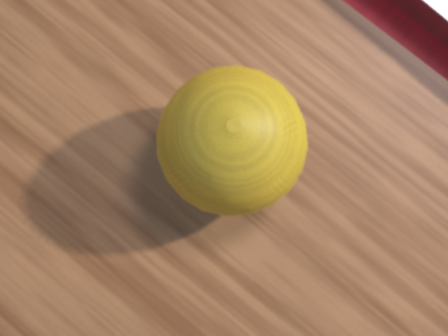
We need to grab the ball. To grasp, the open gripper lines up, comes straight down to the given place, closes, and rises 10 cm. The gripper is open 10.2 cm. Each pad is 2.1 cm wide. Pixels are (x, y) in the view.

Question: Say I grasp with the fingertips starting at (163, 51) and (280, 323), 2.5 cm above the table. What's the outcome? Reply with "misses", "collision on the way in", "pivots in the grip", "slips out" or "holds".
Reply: holds
